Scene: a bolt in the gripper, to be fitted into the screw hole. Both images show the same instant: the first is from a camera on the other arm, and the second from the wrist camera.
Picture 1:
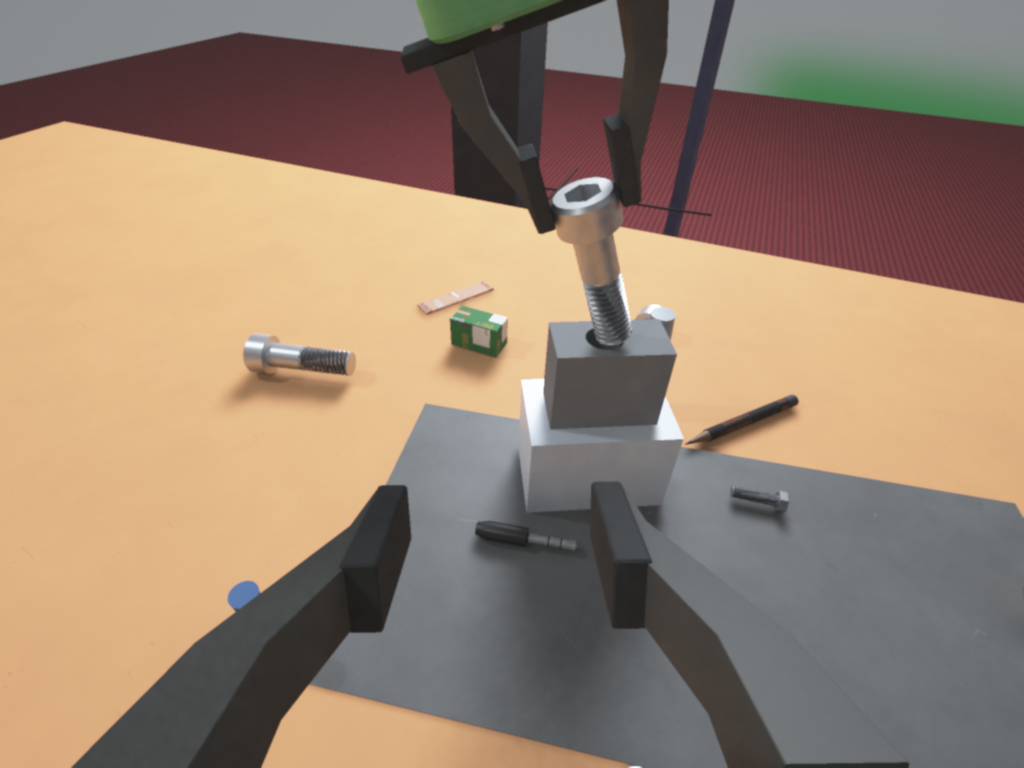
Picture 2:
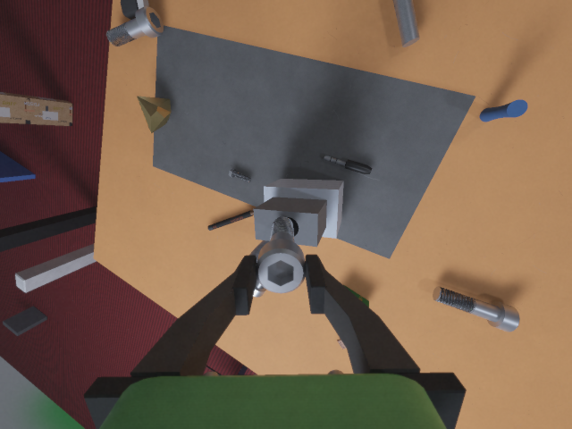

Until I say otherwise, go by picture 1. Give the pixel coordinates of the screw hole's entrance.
(604, 338)

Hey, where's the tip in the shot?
(614, 334)

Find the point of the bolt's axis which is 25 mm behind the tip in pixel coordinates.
(605, 297)

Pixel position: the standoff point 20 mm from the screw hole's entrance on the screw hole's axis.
(610, 307)

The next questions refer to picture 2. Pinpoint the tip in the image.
(282, 226)

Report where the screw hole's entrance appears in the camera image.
(288, 227)

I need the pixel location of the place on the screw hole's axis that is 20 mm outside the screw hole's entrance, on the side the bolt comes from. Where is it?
(281, 235)

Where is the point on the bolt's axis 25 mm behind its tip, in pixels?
(282, 236)

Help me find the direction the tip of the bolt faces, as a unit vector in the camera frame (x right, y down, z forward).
[0.00, -0.29, 0.96]

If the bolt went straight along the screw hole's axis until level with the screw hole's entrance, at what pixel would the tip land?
(284, 224)

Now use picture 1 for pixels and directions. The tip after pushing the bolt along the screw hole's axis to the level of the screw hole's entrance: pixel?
(612, 341)

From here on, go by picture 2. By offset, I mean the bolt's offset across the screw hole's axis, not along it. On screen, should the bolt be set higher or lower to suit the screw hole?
lower

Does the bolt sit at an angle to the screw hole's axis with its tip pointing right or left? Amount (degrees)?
Left, 18 deg

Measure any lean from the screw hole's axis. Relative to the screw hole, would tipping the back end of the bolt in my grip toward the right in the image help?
No

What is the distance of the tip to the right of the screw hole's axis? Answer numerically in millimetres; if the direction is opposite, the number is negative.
-3.8

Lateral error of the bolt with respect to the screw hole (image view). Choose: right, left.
Left

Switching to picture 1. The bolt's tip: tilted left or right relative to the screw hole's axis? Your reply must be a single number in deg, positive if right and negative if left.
+17
